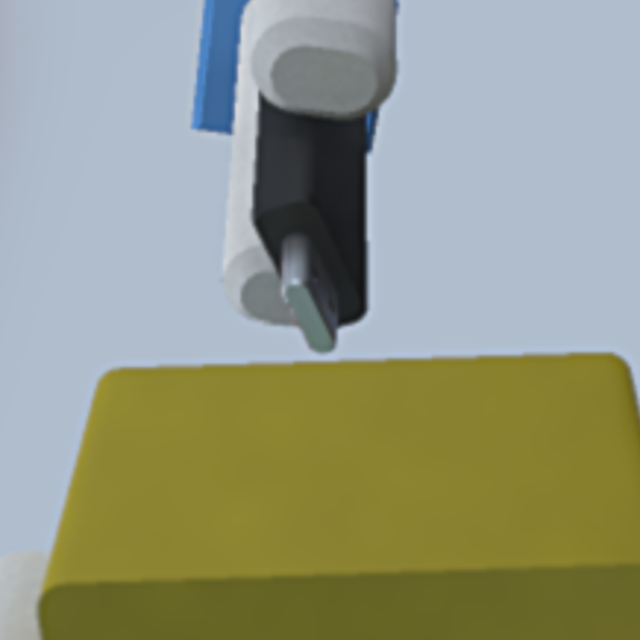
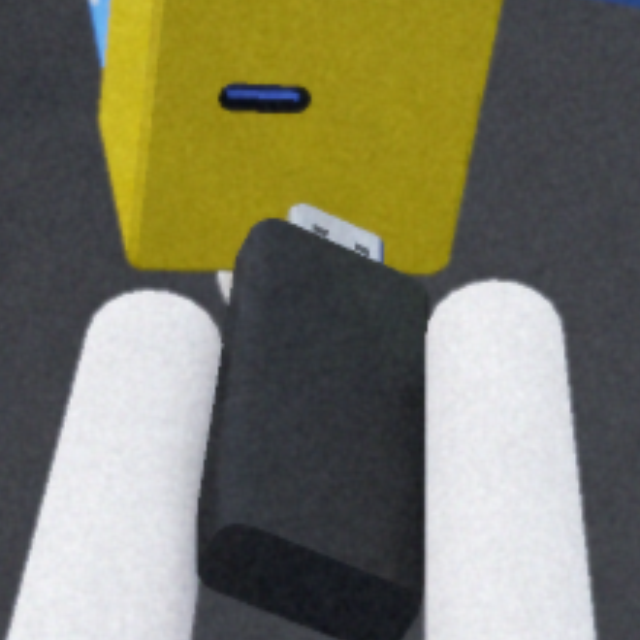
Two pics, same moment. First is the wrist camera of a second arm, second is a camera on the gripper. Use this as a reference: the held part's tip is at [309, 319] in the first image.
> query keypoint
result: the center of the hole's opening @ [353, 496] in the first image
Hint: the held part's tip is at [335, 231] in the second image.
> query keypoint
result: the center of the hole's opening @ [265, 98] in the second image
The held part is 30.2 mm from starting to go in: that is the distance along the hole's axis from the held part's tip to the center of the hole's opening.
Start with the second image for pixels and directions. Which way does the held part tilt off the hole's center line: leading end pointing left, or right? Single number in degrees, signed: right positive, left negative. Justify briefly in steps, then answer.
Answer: Leading end at [335, 231]
30 mm back along its center line: [319, 456]
If it were straight, that would be at [421, 464]
The difference has a component of 93.9 px left
At about 14.89 px/mm, that's 93.9 / 14.89 = 6.3 mm
Its tail end leans asin(6.3 / 30) = 12° that way, so its leading end points right
Answer: 12

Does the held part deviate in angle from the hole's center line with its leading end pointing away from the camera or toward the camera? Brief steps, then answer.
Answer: Leading end at [335, 231]
30 mm back along its center line: [319, 456]
If it were straight, that would be at [421, 464]
The difference has a component of 33.7 px toward the camera
At about 11.34 px/mm, that's 33.7 / 11.34 = 3.0 mm
Its tail end leans asin(3.0 / 30) = 6° that way, so its leading end points away from the camera
Answer: away

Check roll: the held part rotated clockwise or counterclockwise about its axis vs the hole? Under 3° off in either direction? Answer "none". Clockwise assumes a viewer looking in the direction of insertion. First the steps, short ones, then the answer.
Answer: Across its leading end, its midline runs from [289, 210] to [381, 251]
Matched to the hole, that would run from [284, 223] to [386, 238]
So it's rolled about 18° clockwise
Answer: clockwise

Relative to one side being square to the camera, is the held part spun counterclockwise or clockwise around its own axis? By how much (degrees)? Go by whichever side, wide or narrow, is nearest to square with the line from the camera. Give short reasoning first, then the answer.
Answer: Across its leading end, its midline runs from [289, 210] to [381, 251]
Square to the camera, that would run from [284, 227] to [387, 234]
So it's rolled about 23° clockwise
Answer: clockwise, 23°

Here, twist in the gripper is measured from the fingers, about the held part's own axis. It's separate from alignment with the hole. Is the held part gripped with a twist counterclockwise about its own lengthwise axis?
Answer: no

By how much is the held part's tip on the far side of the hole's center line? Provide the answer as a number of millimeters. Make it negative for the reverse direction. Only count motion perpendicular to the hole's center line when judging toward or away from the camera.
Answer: -3.7

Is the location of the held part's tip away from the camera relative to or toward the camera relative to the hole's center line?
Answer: toward
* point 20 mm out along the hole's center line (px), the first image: [356, 370]
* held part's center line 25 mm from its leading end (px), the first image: [313, 150]
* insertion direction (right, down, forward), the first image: [0.03, 0.54, -0.84]
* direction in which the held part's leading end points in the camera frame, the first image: [0.04, 0.72, -0.69]
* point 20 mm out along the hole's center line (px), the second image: [303, 209]
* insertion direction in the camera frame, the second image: [-0.22, -0.56, 0.80]
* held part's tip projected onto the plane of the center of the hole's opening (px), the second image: [272, 58]
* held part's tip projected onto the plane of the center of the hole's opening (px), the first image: [295, 499]
